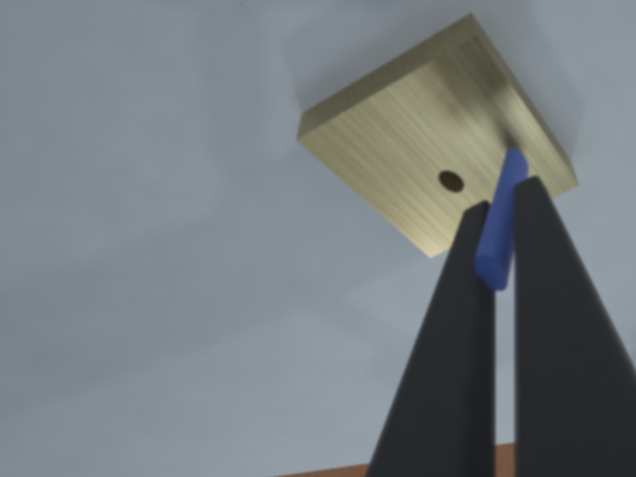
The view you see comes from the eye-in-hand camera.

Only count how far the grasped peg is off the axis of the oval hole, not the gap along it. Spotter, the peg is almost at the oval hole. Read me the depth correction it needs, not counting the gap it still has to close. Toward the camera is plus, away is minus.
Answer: -6.6 mm
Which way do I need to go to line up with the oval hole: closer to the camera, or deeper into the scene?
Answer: Deeper into the scene.
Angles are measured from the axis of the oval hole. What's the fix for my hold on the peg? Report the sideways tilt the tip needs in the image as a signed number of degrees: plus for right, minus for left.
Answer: -13°
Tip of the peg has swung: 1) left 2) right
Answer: 2
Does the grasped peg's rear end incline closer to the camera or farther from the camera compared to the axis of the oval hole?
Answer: closer
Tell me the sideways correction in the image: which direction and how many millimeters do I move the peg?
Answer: Left, 21.2 mm
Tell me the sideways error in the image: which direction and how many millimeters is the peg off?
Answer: Right, 21.2 mm
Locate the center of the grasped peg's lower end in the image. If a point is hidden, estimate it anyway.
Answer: (517, 162)
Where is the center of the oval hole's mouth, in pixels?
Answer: (451, 181)
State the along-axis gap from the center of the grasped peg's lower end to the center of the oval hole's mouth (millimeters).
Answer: 3.2
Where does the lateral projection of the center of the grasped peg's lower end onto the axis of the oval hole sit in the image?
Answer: (452, 188)
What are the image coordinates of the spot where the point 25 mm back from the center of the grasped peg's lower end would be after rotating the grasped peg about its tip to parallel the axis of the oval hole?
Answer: (531, 223)
